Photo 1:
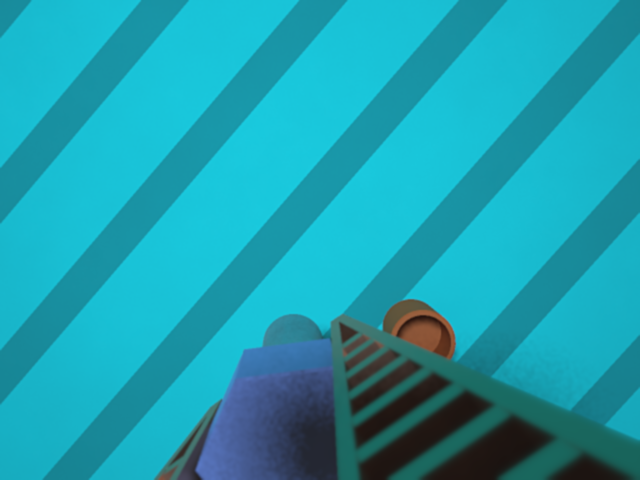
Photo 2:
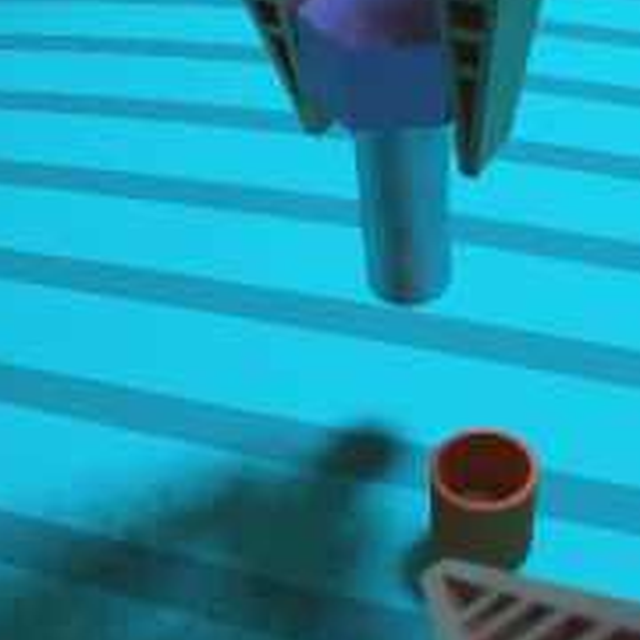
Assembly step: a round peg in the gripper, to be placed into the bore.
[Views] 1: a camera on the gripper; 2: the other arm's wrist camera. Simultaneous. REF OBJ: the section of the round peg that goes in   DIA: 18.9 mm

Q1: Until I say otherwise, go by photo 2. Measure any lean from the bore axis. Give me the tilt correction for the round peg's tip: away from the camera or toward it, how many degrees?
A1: Toward the camera, 5.0°
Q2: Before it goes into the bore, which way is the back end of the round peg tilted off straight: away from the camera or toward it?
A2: The back end is tilted 5.0° toward the camera.
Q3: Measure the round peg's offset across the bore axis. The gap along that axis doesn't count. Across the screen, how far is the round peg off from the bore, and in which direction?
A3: 15.8 mm to the left
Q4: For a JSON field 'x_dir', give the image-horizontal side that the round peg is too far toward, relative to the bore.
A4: left
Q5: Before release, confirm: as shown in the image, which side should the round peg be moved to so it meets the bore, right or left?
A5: Right
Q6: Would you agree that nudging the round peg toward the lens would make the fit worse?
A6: No
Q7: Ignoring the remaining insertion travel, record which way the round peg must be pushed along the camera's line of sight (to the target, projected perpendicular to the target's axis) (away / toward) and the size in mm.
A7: Toward, 41.4 mm
